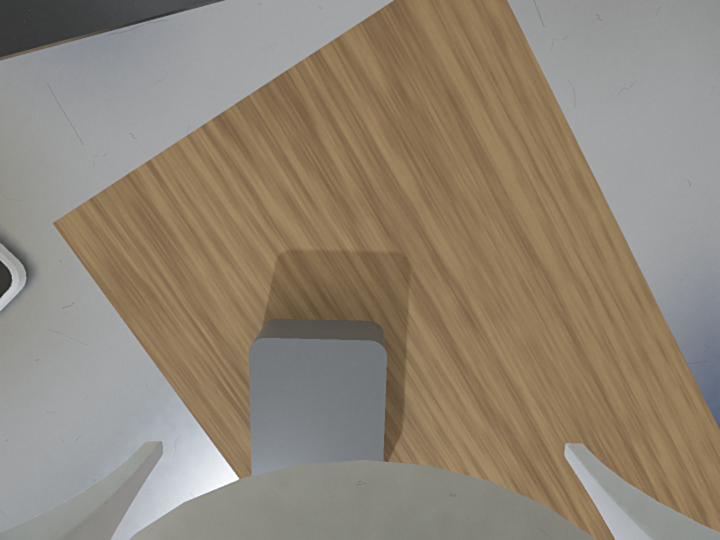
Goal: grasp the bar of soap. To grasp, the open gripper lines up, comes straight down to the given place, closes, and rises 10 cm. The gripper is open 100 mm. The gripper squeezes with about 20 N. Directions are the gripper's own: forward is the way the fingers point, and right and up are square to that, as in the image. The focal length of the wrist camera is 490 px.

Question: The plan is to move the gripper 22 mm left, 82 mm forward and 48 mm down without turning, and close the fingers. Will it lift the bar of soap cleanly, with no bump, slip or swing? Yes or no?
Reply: No

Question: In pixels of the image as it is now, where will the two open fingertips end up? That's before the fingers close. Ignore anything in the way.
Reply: (197, 440) and (428, 442)

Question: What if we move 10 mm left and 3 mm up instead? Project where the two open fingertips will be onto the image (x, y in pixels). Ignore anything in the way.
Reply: (120, 437) and (523, 439)

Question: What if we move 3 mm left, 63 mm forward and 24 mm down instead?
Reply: (225, 410) and (485, 411)
